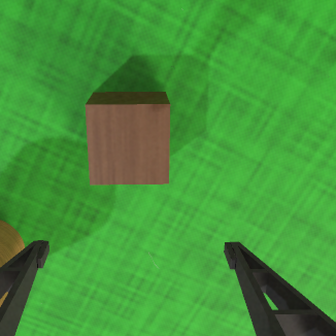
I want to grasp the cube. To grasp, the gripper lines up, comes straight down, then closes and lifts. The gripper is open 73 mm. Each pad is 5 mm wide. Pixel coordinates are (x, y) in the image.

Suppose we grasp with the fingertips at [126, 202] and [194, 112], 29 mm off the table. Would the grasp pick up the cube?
No
